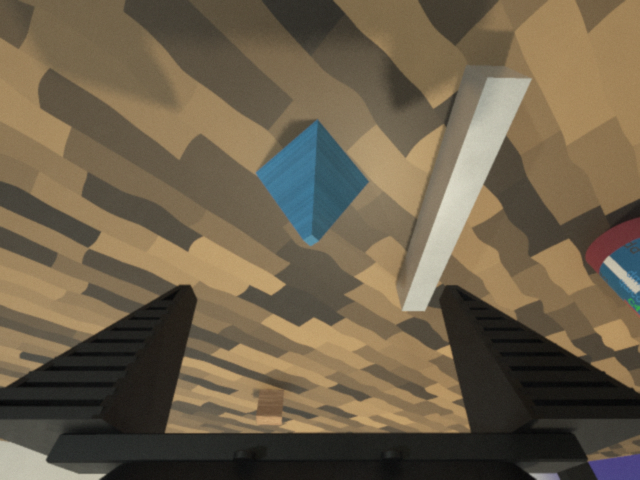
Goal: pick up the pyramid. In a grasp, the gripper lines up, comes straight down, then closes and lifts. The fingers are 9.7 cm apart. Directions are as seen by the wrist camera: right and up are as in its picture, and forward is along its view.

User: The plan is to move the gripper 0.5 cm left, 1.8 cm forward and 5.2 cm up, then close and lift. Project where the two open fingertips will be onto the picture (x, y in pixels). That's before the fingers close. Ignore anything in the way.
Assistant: [200, 169] and [414, 169]

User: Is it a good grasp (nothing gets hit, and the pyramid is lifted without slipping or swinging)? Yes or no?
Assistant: No

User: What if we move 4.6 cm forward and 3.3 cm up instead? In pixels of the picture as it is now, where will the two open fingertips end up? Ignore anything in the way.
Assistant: [230, 217] and [406, 217]

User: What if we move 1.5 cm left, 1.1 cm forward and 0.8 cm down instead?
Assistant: [169, 305] and [395, 305]
